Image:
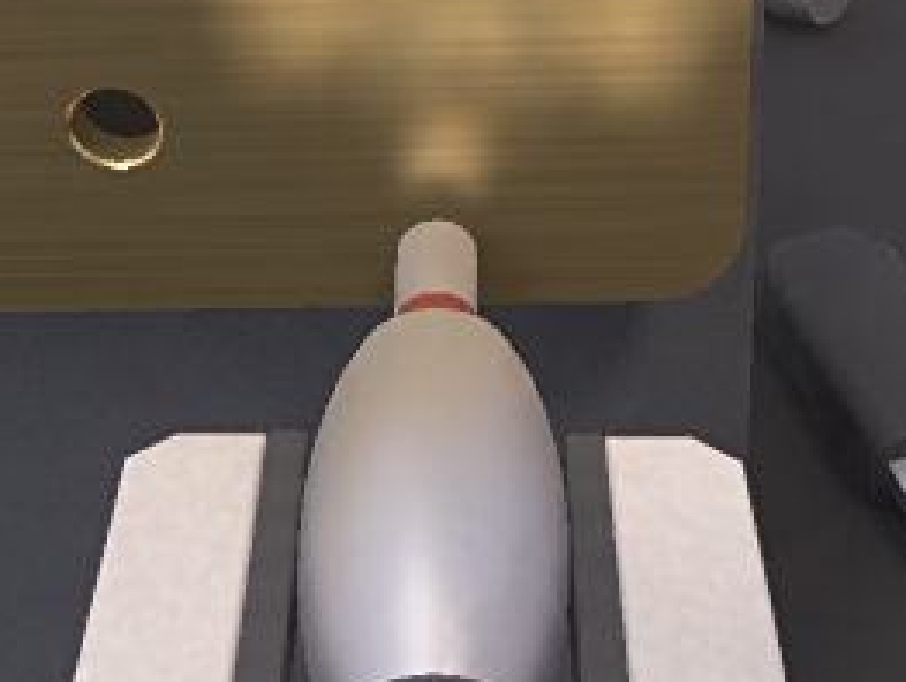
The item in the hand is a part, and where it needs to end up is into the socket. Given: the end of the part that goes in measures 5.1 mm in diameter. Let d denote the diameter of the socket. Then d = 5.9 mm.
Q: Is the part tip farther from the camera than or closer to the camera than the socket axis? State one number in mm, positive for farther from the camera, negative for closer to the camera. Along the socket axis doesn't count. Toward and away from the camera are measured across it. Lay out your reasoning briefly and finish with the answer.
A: Tip at (436, 249), socket at (113, 128)
Gap along the axis ≈ 2.1 mm
Pushed straight in, it lands at (438, 227)
Its miss has a component of 30.5 px farther from the camera
Scale that way ≈ 12.06 px/mm
Offset = 30.5 / 12.06 = 2.5 mm
Answer: 2.5
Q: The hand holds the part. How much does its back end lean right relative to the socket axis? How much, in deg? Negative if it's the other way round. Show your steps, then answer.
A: Tip at (436, 249)
20 mm back along its center line: (434, 517)
If it were straight, that would be at (416, 514)
The difference has a component of 18.3 px right
At about 18.72 px/mm, that's 18.3 / 18.72 = 1.0 mm
Its back end leans asin(1.0 / 20) = 3° that way, so its tip points left
Answer: 3
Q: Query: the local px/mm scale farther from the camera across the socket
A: 12.3
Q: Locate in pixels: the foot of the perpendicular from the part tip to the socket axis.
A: (105, 149)
